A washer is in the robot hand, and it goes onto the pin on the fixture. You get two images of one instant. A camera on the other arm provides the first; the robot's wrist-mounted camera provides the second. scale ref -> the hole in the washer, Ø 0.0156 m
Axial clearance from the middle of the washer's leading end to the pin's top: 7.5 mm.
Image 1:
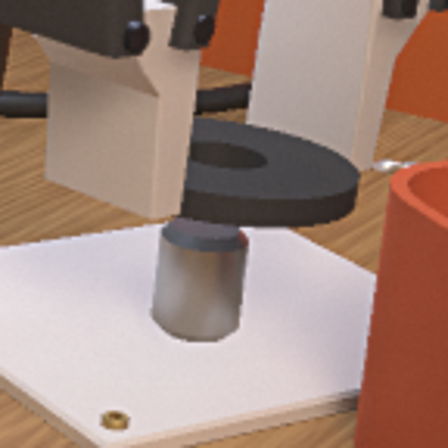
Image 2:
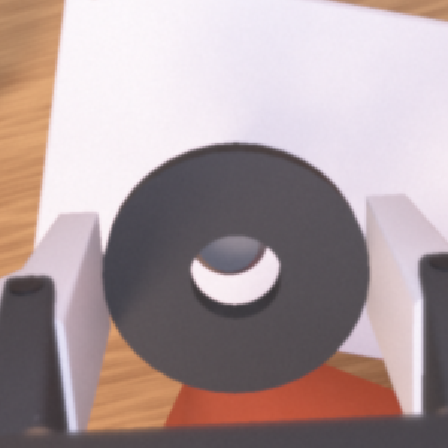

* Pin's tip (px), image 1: (205, 226)
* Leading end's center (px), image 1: (217, 183)
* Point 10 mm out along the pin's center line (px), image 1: (212, 169)
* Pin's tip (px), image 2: (228, 244)
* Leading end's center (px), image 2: (235, 264)
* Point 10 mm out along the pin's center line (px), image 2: (226, 270)
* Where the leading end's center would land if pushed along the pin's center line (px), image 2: (235, 245)
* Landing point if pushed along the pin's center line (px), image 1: (212, 225)
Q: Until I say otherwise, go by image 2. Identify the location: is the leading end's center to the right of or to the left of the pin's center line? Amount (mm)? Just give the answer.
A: Right, 1.4 mm
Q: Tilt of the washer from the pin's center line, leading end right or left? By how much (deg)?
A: Left, 3 deg
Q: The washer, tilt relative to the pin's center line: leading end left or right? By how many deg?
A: Left, 3 deg
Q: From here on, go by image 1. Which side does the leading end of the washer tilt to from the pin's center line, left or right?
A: Left
